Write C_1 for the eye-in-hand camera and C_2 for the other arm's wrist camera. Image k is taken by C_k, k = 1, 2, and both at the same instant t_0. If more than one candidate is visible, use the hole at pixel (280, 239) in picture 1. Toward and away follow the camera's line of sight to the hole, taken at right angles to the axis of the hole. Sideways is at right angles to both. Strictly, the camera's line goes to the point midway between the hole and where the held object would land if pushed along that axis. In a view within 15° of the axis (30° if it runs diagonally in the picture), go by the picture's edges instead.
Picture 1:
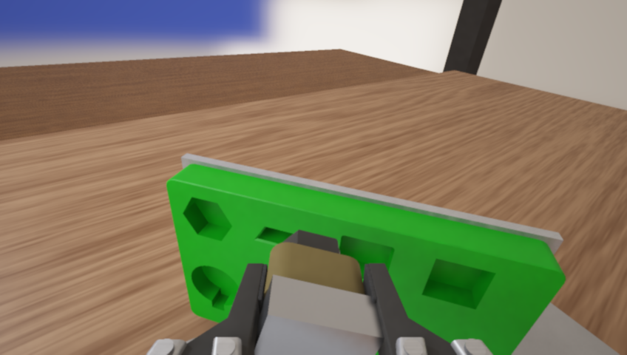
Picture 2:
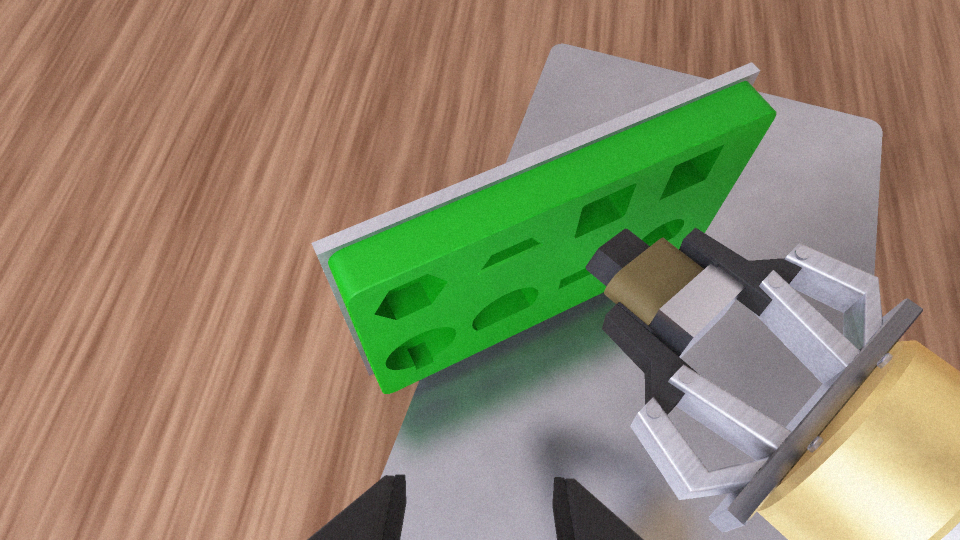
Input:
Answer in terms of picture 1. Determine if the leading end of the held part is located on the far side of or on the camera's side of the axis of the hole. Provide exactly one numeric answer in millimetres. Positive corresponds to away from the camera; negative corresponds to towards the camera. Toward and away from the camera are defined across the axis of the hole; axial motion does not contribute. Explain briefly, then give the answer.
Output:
Picture 1: leading end at (314, 241), hole at (280, 239)
Picture 2: leading end at (608, 244), hole at (511, 253)
Let g be the gap along the axis, d the offset away from picture 1's camera, and s the offset to the right in picture 1
s ≈ 14.3 mm
In picture 1 it looks -5.7 mm out along the axis: 0.72 g + 0.69 d - 0.04 s = -5.7
In picture 2 it looks 31.2 mm across the axis (right is positive): -0.56 d + 0.83 s = 31.2
Solving: g = 26.0 mm, d = -34.5 mm
So: -34.5
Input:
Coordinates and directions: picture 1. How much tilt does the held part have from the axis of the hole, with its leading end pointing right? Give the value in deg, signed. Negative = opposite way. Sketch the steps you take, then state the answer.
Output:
Leading end at (314, 241)
30 mm back along its center line: (316, 304)
If it were straight, that would be at (290, 302)
The difference has a component of 24.3 px right
At about 3.19 px/mm, that's 24.3 / 3.19 = 7.6 mm
Its back end leans asin(7.6 / 30) = 15° that way, so its leading end points left
So: -15
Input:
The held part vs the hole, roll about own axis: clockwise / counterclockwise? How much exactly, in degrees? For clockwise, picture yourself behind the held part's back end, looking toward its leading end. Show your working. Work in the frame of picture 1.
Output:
Across its leading end, its midline runs from (287, 234) to (341, 247)
Matched to the hole, that would run from (286, 239) to (342, 242)
So it's rolled about 13° clockwise
So: Clockwise, 13°
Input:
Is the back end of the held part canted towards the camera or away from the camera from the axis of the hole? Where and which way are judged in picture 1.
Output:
Towards
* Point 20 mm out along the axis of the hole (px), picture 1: (266, 265)
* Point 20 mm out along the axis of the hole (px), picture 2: (535, 292)
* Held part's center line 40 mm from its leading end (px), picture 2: (699, 318)
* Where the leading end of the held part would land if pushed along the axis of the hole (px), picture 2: (571, 190)
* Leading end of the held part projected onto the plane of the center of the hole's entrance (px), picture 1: (329, 204)
